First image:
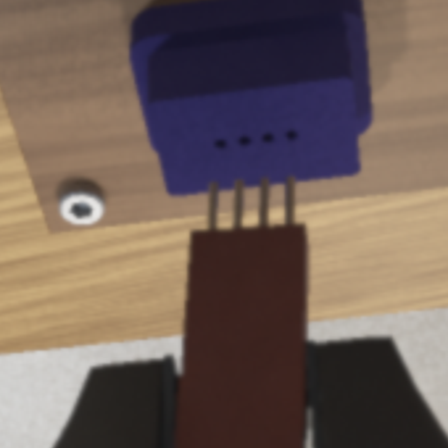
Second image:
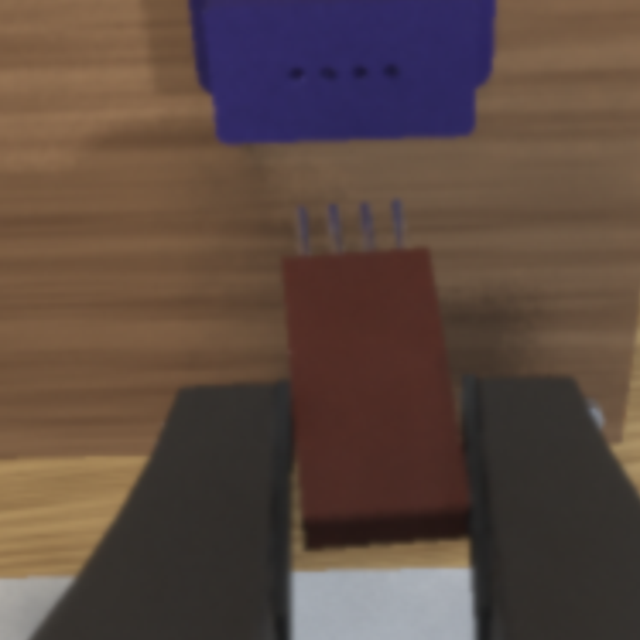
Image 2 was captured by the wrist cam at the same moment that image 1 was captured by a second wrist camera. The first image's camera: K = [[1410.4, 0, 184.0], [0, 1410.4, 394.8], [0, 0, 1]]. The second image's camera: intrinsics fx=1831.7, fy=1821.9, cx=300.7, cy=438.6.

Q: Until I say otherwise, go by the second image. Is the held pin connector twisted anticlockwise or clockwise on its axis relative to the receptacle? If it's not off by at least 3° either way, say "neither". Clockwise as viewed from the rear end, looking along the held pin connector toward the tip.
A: neither
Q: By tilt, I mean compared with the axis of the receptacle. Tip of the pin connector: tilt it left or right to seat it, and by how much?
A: Right by 4°
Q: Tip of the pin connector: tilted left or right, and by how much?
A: Left by 4°
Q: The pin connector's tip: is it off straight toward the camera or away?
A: Away, by 3°.
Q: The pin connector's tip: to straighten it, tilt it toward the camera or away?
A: Toward, by 3°.
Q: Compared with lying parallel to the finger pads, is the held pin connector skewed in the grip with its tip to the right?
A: no
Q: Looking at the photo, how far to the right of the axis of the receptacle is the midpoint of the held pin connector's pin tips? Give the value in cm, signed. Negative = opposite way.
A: +0.02
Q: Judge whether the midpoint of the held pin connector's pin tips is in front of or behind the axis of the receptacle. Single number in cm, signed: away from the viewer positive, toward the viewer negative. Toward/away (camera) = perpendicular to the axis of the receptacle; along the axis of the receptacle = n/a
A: +0.46
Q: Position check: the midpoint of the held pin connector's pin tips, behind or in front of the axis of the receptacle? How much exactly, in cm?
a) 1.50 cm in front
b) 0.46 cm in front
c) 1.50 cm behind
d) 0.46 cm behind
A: d
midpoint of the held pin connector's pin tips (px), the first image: (252, 181)
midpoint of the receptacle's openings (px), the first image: (256, 140)
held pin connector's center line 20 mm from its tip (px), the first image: (245, 344)
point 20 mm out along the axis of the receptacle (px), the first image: (262, 279)
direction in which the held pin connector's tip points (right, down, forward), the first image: [0.06, -0.83, 0.56]
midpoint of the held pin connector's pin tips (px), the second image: (348, 207)
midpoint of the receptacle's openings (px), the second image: (343, 73)
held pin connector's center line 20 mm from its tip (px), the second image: (369, 386)
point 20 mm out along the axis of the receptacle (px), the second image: (345, 243)
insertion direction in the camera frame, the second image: [0.01, -0.76, 0.65]
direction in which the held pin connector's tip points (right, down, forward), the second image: [-0.06, -0.72, 0.69]
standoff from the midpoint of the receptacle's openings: 1.10 cm
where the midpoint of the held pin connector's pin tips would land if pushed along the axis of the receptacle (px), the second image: (347, 118)
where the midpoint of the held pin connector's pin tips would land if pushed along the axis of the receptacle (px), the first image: (249, 107)
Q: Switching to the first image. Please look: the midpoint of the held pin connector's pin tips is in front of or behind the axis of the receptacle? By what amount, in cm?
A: 0.46 cm in front
